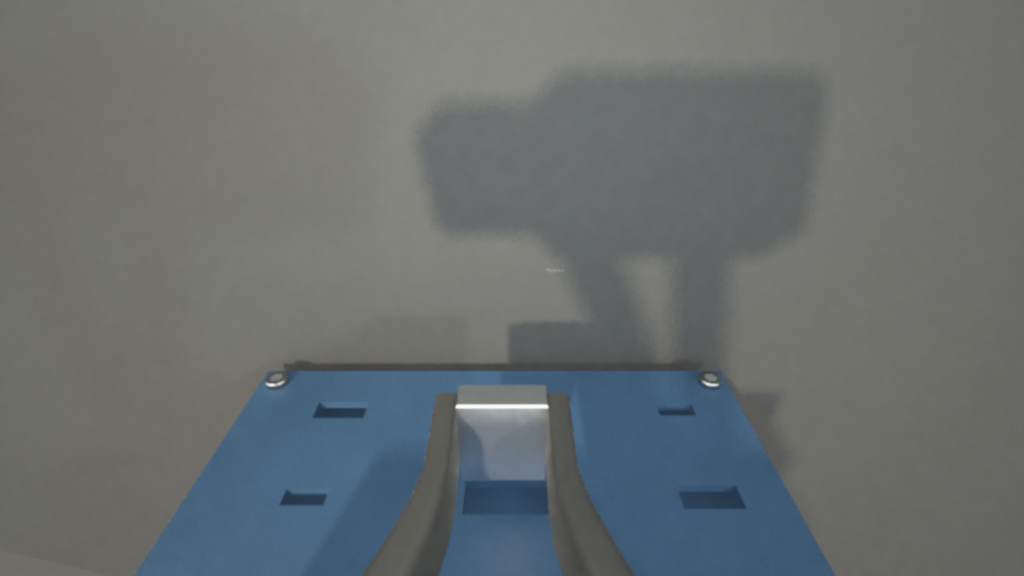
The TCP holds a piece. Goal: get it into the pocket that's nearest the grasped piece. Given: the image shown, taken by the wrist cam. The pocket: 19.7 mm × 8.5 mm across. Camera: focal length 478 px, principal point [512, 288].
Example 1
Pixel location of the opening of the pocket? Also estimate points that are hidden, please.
[507, 497]

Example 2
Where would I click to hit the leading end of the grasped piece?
[503, 468]

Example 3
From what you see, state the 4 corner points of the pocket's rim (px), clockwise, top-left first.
[465, 480], [549, 480], [552, 514], [462, 514]

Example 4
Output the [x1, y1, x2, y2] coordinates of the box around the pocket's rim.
[462, 480, 552, 514]

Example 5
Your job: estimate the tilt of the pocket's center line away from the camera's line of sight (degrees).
35°

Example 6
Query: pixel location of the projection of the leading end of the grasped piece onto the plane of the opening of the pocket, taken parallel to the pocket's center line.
[503, 498]

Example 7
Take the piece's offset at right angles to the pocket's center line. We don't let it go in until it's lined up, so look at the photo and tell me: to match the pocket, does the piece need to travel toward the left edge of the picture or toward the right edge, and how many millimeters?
Toward the right edge, 0.9 mm

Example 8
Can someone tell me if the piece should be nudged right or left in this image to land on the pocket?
It should be nudged right.

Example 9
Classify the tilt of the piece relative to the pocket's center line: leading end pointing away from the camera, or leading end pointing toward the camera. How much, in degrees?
0°

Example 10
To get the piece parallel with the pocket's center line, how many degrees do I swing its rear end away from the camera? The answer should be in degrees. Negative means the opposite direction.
0

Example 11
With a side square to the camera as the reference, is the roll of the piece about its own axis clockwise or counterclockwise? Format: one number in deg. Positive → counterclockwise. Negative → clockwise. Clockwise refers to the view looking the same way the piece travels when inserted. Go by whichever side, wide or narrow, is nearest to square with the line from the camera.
-2
